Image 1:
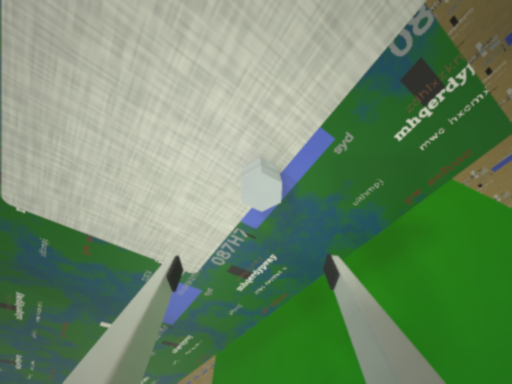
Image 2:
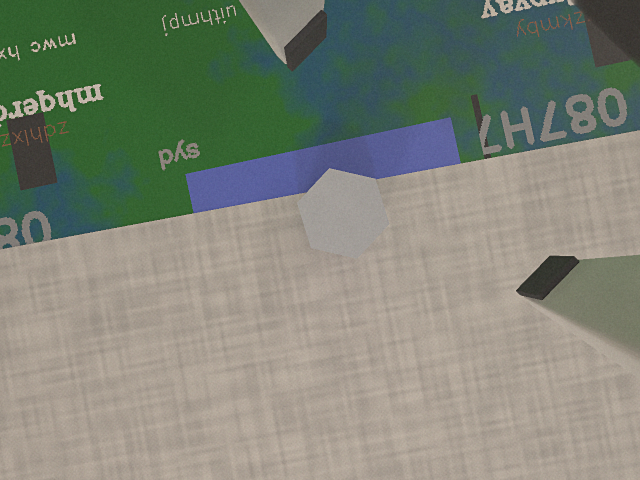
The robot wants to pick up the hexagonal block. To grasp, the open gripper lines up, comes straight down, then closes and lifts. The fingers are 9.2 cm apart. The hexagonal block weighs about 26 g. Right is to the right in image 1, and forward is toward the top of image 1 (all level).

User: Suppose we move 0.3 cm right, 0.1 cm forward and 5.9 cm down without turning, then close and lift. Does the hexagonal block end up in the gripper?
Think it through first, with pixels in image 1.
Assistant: Open fingertips: (206, 207) and (307, 206)
Their height above the table: 2.1 cm
Way in: clear.
The fingers overlap it by 1.2 cm from their tips.
They meet a corner or a slope.
That's too steep for friction to hold.
Answer: No
